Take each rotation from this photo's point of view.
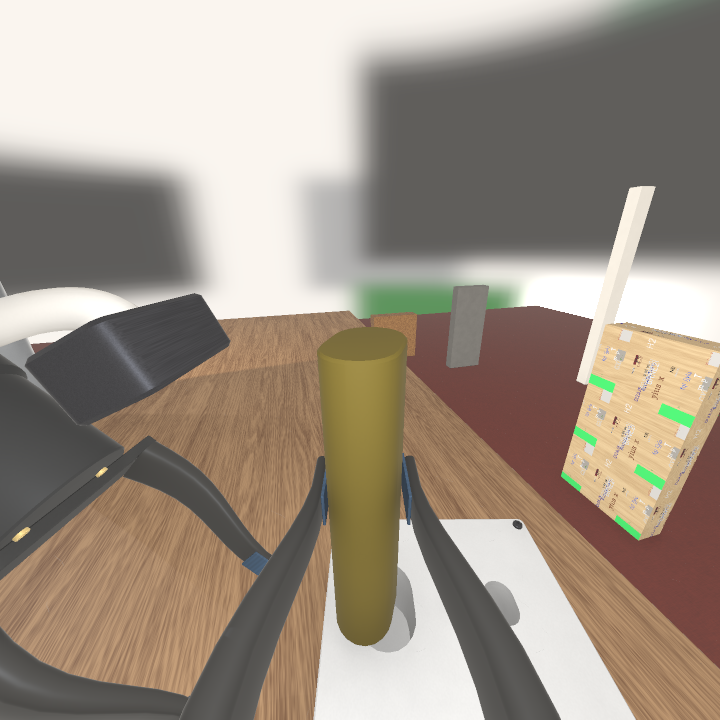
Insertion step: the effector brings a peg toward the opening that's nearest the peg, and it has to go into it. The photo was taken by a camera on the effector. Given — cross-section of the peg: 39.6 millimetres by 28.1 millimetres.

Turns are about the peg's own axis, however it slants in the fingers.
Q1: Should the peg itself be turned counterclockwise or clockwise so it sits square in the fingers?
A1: Counterclockwise
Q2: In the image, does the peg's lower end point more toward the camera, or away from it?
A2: Away
